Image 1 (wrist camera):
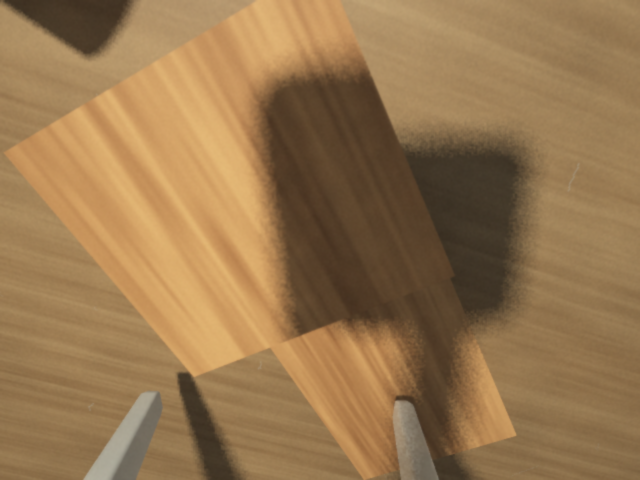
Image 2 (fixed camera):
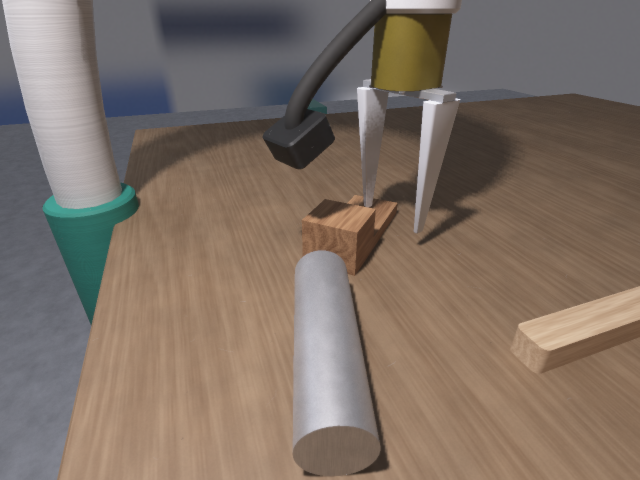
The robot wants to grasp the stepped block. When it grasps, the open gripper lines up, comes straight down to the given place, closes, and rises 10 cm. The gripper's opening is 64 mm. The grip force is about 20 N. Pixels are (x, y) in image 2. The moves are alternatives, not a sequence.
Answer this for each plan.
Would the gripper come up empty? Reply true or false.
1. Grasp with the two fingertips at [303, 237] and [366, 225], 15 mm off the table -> true
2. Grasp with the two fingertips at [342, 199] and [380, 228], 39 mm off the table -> true
